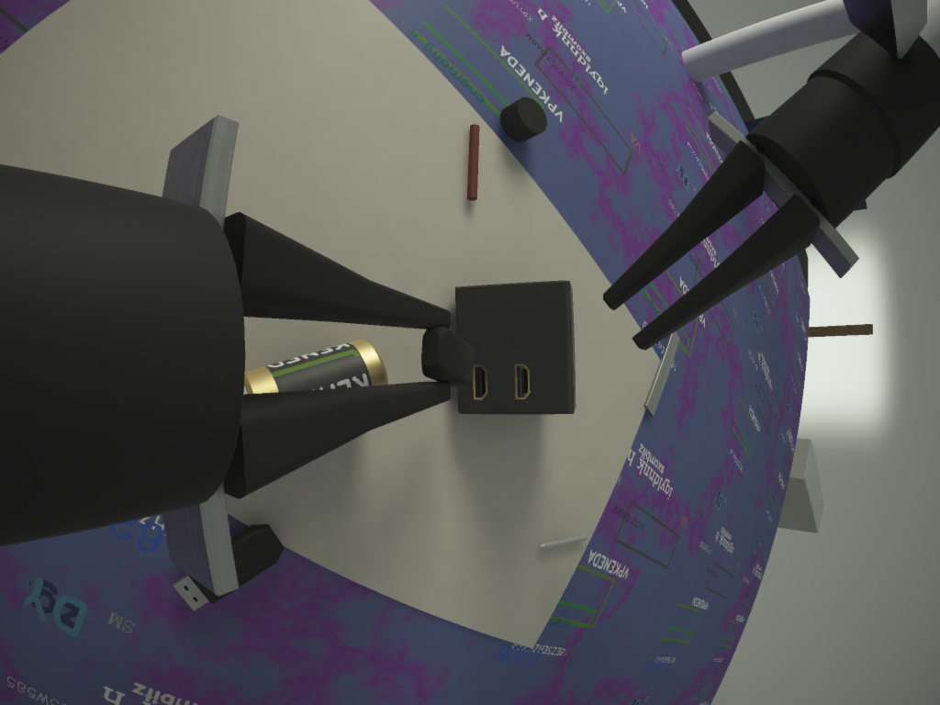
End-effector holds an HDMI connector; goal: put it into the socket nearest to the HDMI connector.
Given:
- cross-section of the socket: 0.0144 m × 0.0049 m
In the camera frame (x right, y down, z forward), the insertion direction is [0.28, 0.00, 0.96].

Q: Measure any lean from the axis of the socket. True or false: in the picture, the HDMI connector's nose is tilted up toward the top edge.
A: False
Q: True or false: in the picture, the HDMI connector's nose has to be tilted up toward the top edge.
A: True
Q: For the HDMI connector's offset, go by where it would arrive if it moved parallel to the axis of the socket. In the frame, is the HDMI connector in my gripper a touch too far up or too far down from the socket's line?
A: up
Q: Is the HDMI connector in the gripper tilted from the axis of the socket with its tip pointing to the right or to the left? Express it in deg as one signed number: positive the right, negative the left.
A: 0
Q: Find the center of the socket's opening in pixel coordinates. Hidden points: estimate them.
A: x=480, y=382
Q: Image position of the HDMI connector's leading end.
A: x=468, y=370
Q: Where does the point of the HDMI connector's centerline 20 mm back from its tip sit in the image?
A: x=455, y=362
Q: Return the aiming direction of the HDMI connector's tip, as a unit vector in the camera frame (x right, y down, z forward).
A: [0.27, 0.18, 0.95]
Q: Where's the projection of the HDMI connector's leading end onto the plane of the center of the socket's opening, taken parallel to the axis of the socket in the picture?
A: x=476, y=369
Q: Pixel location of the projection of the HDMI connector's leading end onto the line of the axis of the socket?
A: x=472, y=384
